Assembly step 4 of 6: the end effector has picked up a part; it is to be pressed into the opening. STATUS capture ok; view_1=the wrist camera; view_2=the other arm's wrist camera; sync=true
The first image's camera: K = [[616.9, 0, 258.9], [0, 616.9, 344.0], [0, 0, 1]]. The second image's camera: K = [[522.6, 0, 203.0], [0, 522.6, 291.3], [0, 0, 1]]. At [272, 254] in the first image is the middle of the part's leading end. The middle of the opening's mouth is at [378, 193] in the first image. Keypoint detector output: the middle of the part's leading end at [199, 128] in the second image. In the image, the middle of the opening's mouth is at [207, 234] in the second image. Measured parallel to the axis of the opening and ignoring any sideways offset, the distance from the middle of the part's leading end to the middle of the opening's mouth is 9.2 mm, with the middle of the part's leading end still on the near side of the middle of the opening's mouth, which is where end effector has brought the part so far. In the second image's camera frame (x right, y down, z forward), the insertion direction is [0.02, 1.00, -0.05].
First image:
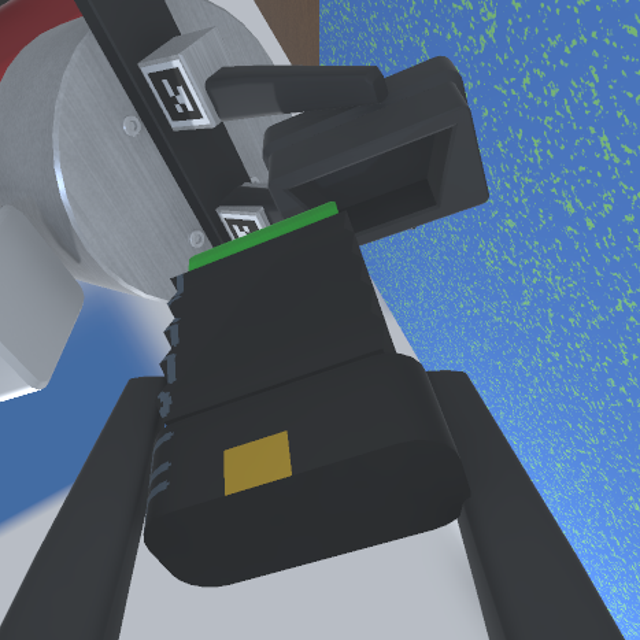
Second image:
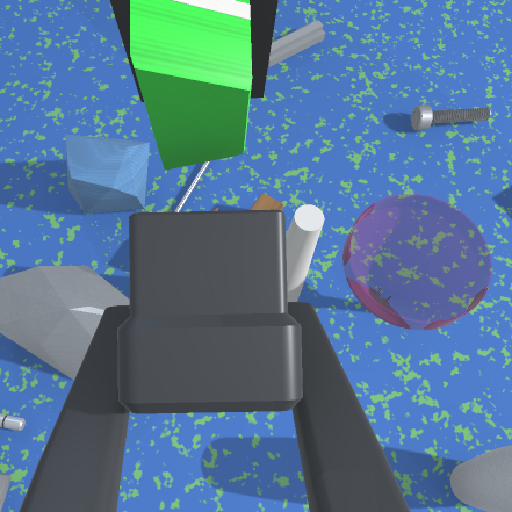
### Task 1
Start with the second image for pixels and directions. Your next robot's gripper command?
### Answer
Tilt the part's back end 5° closer to the camera, pivoting on its tip. Shift the part 1 mm right and 20 mm farther from the camera. Then guide it straight in.
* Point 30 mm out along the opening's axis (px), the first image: [400, 290]
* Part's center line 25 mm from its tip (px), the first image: [282, 340]
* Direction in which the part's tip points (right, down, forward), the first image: [-0.05, -0.62, 0.78]
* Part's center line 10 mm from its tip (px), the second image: [197, 48]
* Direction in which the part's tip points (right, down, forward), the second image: [0.02, 0.99, -0.14]
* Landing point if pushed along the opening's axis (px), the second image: [200, 206]
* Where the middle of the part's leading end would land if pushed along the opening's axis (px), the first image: [273, 228]

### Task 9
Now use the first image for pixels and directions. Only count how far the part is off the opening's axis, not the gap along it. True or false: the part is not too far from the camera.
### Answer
False

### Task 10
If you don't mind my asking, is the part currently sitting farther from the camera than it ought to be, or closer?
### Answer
farther
